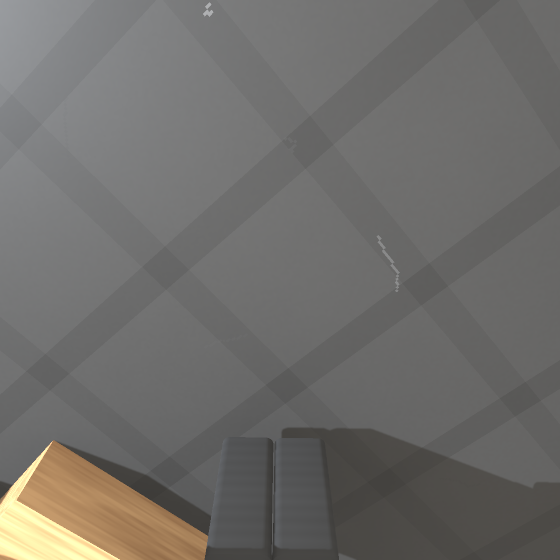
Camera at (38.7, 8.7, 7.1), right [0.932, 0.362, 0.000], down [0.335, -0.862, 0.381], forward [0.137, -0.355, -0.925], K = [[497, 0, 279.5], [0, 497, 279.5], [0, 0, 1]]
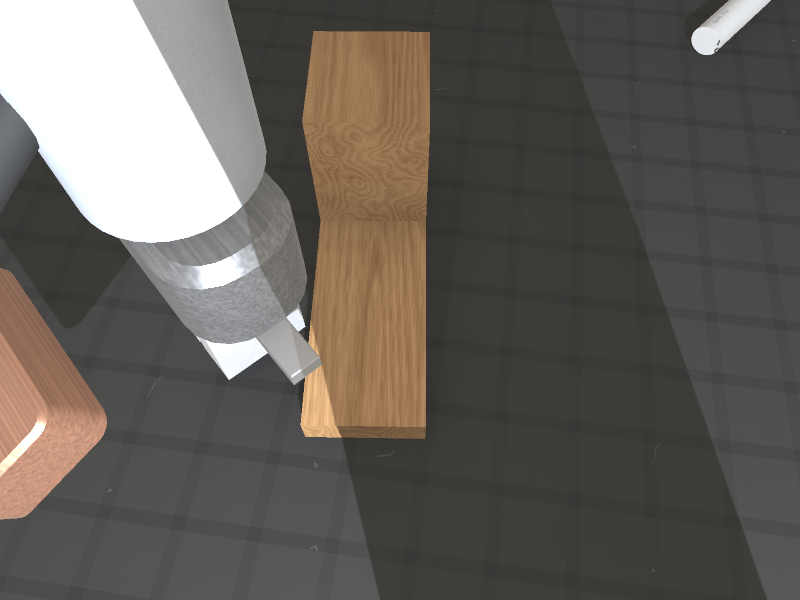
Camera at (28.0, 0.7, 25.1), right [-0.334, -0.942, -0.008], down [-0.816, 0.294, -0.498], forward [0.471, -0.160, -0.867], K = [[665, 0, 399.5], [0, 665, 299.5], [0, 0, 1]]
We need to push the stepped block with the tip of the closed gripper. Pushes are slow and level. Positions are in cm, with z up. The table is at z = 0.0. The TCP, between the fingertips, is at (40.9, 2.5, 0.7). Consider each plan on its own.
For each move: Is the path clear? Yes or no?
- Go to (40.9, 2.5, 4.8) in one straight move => Yes
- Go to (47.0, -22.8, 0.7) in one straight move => No
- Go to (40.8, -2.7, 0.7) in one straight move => No
